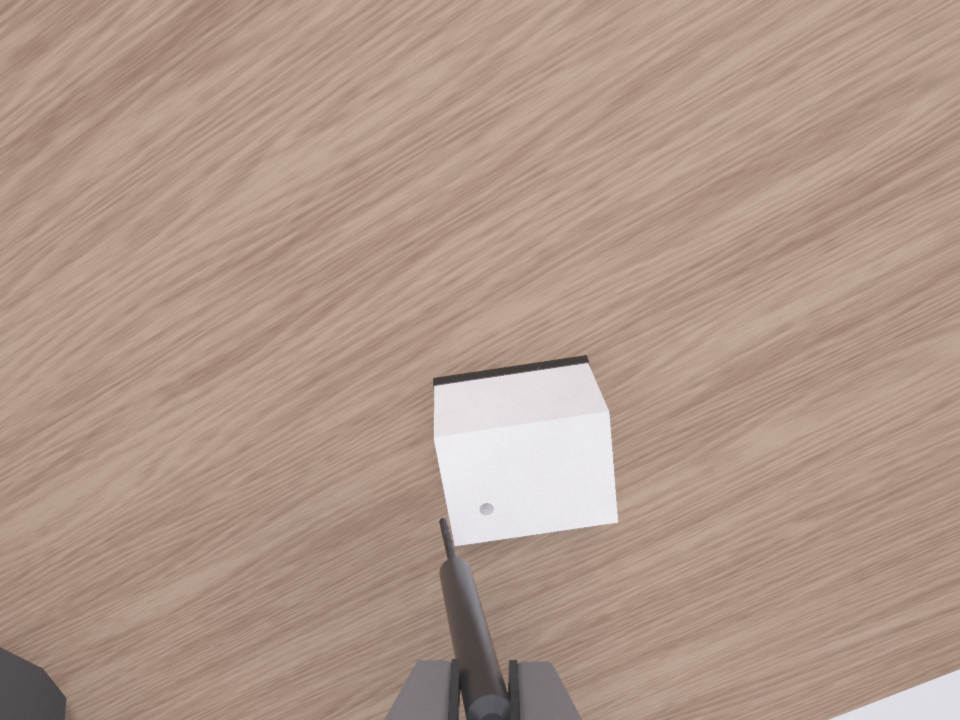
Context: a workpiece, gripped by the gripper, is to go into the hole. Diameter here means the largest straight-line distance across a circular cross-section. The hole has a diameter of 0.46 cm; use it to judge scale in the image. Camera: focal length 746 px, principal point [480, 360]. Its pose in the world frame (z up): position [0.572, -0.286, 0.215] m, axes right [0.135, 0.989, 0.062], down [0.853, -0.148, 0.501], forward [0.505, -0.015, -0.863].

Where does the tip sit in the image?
[442, 517]
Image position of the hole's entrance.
[486, 509]
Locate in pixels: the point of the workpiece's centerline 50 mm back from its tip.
[458, 587]
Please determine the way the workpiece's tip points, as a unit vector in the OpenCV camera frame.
[-0.13, -0.12, 0.98]
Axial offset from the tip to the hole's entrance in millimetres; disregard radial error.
2.6 mm
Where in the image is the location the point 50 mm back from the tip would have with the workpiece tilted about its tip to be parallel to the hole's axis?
[442, 642]
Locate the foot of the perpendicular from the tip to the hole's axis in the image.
[487, 514]
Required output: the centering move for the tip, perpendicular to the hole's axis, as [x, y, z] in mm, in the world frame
[1.1, 13.6, 0.1]
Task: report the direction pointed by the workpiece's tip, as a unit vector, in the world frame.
[0.38, -0.12, -0.92]
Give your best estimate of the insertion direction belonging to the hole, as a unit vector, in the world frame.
[0.10, 0.00, -0.99]
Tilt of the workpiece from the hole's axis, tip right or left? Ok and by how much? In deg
left, 5°
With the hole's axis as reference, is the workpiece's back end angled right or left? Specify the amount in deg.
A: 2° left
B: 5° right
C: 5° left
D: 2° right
B
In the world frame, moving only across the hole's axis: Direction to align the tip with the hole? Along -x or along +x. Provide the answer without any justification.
+x
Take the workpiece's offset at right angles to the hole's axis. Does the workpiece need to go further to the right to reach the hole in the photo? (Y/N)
Y
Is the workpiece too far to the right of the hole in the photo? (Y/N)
N
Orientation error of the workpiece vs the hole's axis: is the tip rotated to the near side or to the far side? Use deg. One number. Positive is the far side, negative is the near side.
17
